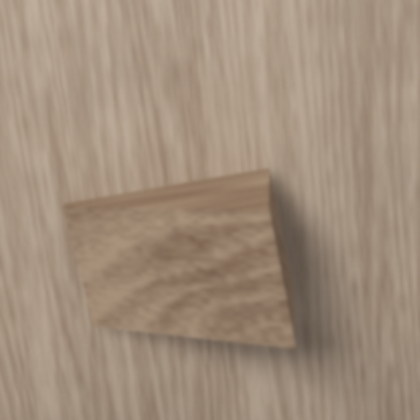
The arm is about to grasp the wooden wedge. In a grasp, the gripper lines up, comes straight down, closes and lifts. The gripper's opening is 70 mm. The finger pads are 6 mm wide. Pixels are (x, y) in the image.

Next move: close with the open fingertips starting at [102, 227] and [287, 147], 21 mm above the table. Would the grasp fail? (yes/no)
yes
